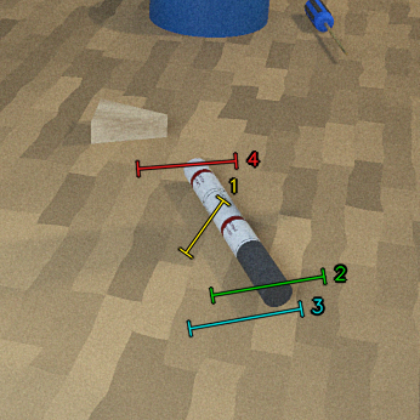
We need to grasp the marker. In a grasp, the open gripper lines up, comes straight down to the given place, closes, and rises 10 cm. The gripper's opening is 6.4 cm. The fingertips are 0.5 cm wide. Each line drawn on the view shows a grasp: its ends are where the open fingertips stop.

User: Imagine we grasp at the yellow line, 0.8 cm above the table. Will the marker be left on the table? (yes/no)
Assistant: yes
